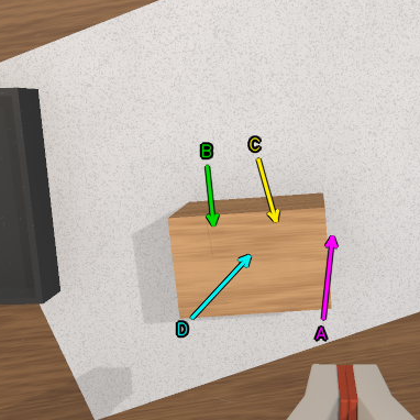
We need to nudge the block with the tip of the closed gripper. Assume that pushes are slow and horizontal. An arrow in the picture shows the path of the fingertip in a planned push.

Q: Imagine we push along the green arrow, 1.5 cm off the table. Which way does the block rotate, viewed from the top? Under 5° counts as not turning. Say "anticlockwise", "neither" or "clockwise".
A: anticlockwise
